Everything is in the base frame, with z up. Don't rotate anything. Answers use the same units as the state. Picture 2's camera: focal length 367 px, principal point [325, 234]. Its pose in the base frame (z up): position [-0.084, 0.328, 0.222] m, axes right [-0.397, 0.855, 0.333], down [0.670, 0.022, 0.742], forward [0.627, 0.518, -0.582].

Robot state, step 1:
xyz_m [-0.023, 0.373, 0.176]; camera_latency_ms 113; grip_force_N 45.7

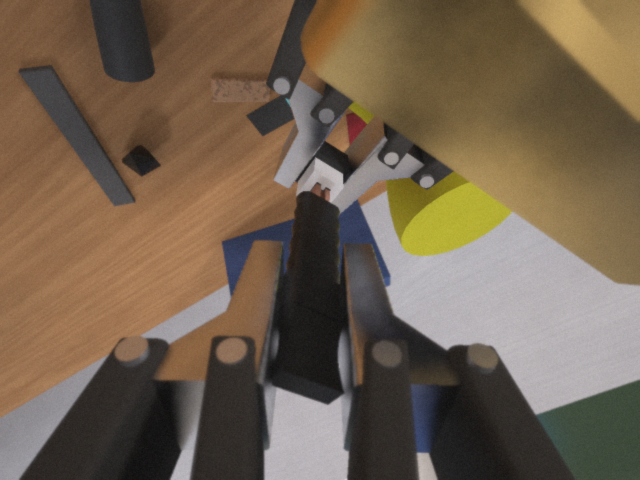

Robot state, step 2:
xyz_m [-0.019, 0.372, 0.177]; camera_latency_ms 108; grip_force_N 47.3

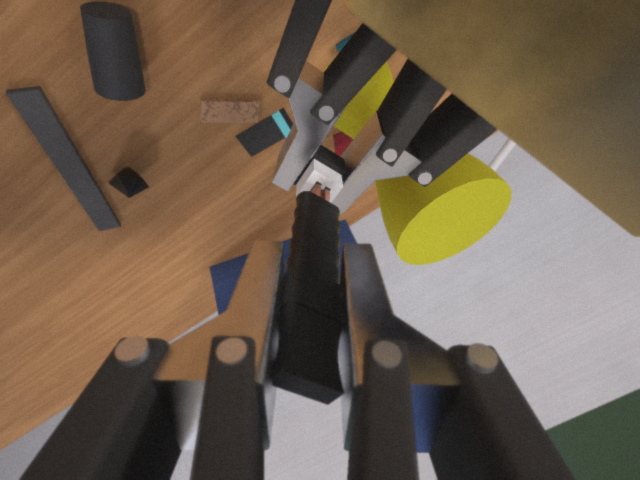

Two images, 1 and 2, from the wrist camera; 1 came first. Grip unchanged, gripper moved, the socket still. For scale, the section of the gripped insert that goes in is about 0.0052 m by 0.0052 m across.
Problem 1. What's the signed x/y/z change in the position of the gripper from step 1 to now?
[0.004, -0.001, 0.001]
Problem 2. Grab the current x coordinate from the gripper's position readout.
-0.019 m
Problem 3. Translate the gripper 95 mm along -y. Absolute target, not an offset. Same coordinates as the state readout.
[-0.019, 0.277, 0.177]
